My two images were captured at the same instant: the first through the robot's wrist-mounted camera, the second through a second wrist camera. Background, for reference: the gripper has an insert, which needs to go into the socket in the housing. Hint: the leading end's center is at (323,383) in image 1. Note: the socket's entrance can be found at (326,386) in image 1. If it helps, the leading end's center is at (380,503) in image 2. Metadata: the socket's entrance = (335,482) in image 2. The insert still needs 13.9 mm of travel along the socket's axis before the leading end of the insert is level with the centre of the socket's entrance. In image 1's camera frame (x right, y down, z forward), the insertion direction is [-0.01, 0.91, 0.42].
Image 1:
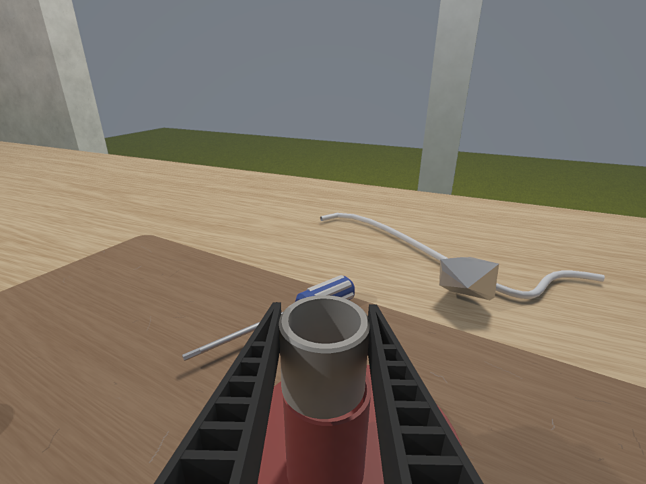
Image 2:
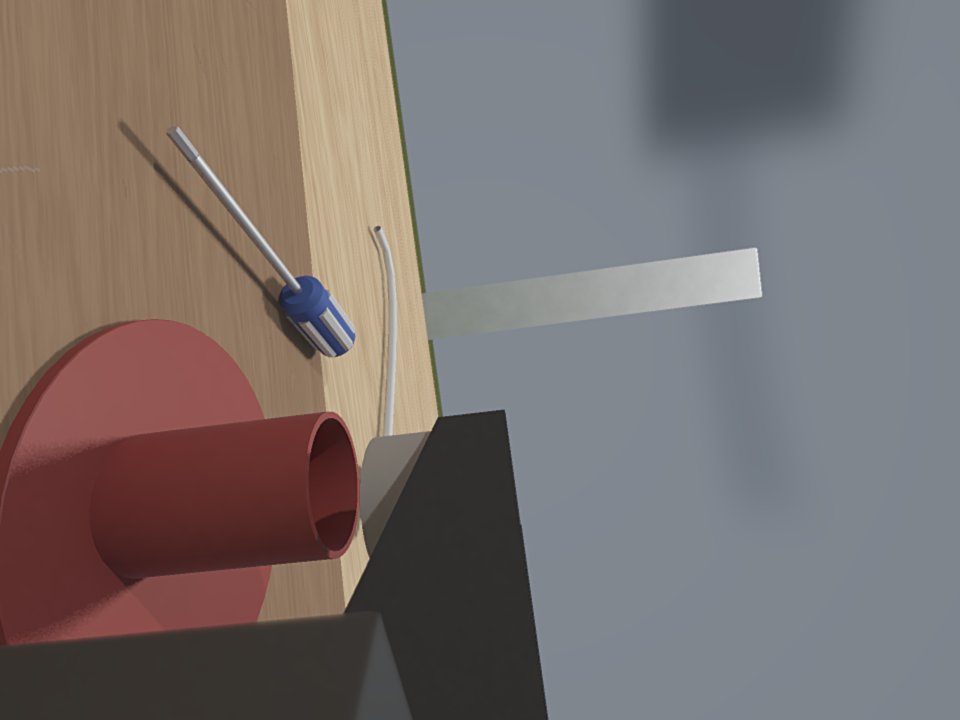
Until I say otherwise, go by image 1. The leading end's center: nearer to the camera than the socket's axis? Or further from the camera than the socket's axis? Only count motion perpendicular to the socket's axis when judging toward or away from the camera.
nearer
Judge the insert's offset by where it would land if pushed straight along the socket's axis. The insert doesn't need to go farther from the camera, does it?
Yes, it does.
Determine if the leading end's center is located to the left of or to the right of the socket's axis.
left
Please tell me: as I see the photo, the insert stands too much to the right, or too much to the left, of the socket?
Too much to the left
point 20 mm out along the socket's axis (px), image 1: (327,347)
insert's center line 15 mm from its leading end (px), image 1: (323,349)
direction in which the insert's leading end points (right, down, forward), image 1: [-0.02, 0.91, 0.41]
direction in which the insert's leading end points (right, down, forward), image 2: [-0.99, 0.12, 0.07]
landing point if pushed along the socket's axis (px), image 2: (320,509)
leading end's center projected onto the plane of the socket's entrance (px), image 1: (322,411)
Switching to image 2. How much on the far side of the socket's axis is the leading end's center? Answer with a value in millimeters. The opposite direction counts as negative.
-9.9
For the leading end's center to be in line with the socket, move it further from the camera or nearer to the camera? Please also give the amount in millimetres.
9.9 mm further
